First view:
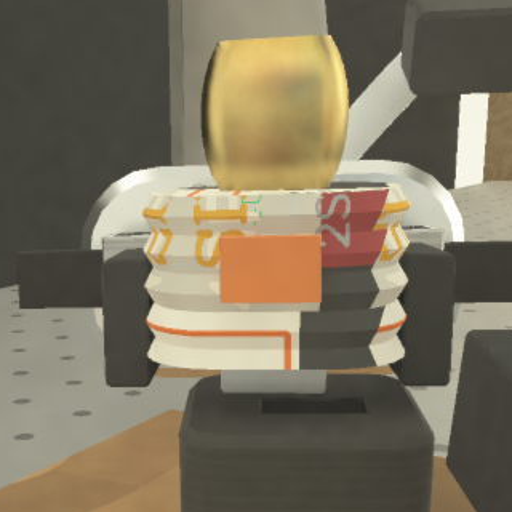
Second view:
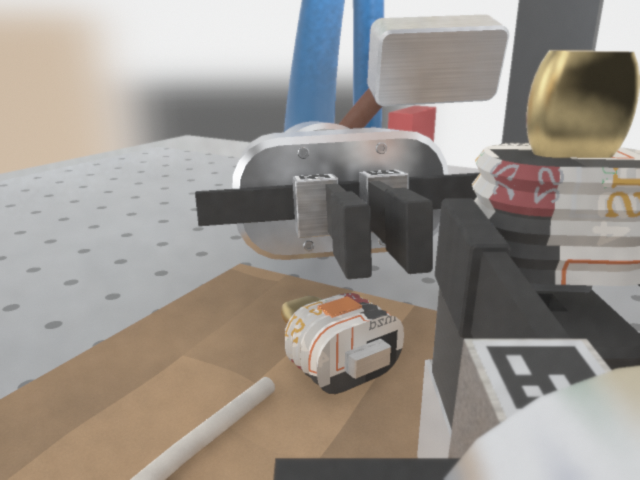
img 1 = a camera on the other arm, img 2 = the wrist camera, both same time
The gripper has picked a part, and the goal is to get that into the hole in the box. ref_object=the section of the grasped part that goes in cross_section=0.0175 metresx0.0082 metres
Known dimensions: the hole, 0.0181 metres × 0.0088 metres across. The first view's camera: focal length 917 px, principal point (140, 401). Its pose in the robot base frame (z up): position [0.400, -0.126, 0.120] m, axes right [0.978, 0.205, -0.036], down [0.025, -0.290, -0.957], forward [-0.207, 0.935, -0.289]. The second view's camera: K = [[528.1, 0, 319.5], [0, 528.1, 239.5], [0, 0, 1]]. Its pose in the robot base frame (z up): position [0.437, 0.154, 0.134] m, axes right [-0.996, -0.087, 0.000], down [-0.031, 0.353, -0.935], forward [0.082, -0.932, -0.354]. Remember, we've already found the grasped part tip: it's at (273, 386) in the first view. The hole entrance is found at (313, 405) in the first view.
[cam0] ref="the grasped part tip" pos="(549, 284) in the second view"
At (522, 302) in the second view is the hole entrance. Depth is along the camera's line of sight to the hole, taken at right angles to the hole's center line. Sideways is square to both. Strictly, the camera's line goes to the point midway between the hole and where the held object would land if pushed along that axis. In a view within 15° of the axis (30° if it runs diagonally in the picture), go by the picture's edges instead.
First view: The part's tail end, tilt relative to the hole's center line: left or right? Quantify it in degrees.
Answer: 0°

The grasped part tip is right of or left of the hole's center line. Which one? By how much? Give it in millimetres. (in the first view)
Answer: Left, 6.9 mm

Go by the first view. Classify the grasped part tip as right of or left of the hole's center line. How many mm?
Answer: Left, 6.9 mm

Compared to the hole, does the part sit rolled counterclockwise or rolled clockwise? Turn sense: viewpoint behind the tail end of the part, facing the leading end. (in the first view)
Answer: Clockwise

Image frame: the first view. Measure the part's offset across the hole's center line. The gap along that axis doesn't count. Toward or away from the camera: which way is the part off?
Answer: Toward the camera

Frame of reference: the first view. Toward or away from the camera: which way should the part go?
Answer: Away from the camera
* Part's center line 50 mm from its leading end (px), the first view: (273, 81)
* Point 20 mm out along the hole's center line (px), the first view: (315, 292)
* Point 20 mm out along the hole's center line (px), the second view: (534, 228)
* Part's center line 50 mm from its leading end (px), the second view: (585, 80)
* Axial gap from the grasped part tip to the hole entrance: 4.0 mm
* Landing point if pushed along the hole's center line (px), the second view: (546, 298)
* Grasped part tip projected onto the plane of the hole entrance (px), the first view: (273, 408)
